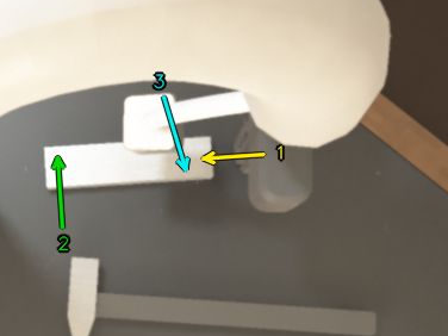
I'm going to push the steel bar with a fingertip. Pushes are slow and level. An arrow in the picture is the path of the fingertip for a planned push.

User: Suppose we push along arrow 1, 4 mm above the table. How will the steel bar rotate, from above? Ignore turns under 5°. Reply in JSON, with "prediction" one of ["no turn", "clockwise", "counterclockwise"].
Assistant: {"prediction": "no turn"}
